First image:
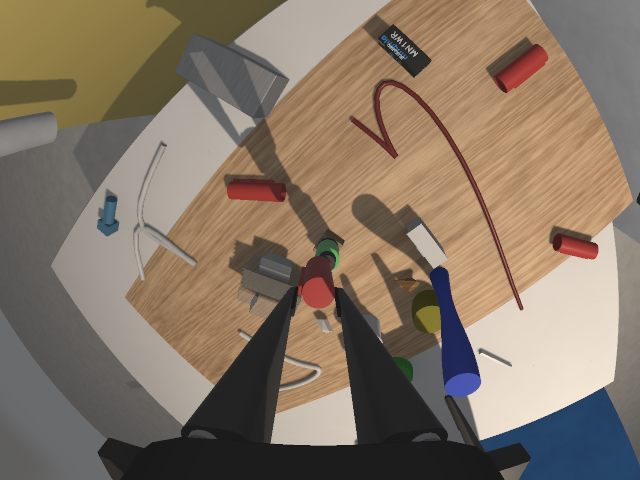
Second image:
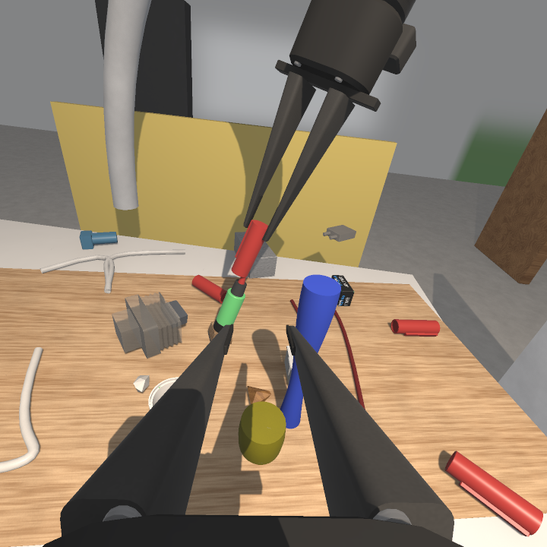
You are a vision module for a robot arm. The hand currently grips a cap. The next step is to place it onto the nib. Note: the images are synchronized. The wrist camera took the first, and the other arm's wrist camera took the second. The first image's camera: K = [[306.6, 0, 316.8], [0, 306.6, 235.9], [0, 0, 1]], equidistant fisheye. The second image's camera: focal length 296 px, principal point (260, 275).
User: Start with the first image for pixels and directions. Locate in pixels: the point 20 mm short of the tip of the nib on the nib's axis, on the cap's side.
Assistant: (326, 274)
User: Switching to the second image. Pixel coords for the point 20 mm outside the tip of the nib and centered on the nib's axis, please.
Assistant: (251, 257)
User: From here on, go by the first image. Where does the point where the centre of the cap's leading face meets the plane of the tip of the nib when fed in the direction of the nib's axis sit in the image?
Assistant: (318, 268)
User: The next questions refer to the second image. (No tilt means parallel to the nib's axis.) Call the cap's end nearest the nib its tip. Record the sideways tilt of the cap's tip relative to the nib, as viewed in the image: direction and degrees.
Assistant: Left, 2°
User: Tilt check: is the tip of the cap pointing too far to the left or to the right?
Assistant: left
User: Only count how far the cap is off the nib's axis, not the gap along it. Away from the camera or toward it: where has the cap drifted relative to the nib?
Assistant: Away from it
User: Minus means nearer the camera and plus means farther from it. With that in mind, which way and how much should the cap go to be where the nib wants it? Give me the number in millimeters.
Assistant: -1.7 mm
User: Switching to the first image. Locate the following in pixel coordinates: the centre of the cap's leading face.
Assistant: (318, 268)
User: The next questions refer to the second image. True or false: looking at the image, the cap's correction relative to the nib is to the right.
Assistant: True
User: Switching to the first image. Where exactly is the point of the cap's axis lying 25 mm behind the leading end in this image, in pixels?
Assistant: (318, 278)
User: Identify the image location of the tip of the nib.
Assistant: (326, 266)
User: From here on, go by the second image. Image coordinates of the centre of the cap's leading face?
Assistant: (239, 272)
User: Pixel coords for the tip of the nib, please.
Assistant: (244, 275)
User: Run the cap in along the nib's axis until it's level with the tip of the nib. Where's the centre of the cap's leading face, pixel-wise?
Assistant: (239, 272)
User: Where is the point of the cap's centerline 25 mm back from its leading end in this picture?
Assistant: (249, 250)
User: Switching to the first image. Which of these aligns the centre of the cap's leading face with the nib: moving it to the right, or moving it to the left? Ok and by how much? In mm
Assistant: 5.6 mm right
